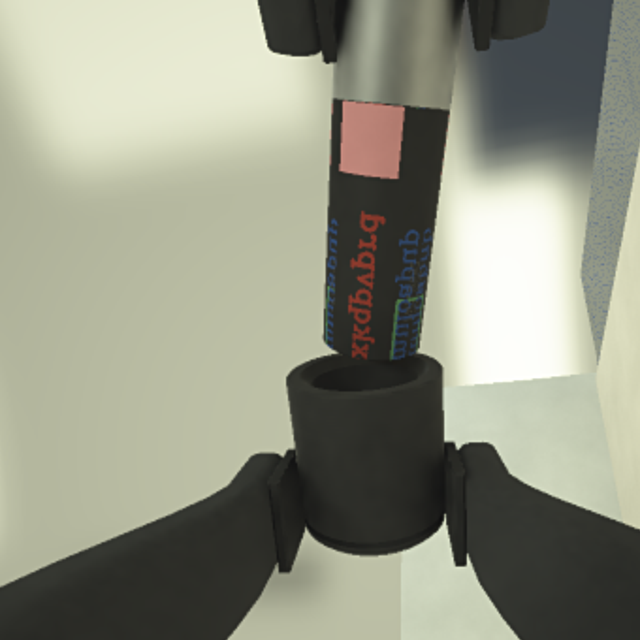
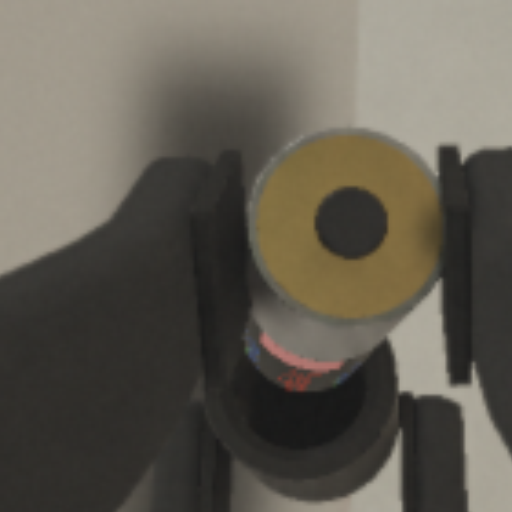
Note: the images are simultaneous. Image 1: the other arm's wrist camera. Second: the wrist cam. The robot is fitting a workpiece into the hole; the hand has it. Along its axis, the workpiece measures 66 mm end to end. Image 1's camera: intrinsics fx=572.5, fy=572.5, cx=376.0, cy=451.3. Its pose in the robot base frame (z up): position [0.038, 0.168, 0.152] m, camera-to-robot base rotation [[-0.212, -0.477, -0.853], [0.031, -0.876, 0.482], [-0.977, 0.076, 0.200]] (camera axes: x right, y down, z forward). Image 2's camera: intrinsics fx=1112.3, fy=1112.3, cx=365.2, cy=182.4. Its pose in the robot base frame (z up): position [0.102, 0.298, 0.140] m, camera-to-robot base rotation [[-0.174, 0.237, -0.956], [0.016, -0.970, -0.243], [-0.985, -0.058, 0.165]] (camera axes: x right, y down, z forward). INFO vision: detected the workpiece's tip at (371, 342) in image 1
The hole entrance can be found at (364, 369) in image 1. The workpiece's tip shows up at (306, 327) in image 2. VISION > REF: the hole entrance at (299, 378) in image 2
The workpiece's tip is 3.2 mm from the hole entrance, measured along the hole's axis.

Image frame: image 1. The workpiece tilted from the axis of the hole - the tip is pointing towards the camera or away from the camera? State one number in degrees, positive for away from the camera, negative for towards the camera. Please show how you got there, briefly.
If it were straight, the workpiece would be seen about 76° from end-on
It's seen about 69° from end-on
Its tail end leans 76 - 69 = 7° towards the camera, so its tip points away from the camera
=> +7

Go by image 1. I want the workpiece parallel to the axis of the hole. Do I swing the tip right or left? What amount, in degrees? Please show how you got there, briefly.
Tip at (371, 342)
30 mm back along its center line: (386, 167)
If it were straight, that would be at (359, 166)
The difference has a component of 26.2 px right
At about 6.08 px/mm, that's 26.2 / 6.08 = 4.3 mm
Its tail end leans asin(4.3 / 30) = 8° that way, so its tip points left
=> 8° right

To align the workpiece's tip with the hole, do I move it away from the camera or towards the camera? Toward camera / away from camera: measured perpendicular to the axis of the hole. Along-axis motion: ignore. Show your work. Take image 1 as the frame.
Image 1: tip at (371, 342), hole at (364, 369)
Image 2: tip at (306, 327), hole at (299, 378)
Let g be the gap along the axis, d the offset away from image 1's camera, and s the offset to the right in image 1
s ≈ 1.7 mm
In image 1 it looks 5.0 mm out along the axis: 0.96 g + 0.29 d = 5.0
In image 2 it looks 6.1 mm out along the axis: 0.23 g + 0.9 d - 0.37 s = 6.1
Solving: g = 3.2 mm, d = 6.7 mm
=> towards

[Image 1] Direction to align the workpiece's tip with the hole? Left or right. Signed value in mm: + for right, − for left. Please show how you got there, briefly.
Tip at (371, 342), hole at (364, 369)
Gap along the axis ≈ 3.2 mm
Pushed straight in, it lands at (372, 359)
Its miss has a component of 9.1 px right
Scale that way ≈ 5.36 px/mm
Offset = 9.1 / 5.36 = 1.7 mm
=> -1.7
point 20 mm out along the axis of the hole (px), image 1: (355, 254)
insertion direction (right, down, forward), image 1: [0.06, 0.90, 0.42]
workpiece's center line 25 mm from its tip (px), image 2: (318, 299)
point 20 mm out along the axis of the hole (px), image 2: (283, 346)
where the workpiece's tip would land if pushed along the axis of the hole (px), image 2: (308, 333)

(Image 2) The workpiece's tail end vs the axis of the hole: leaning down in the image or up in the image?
down
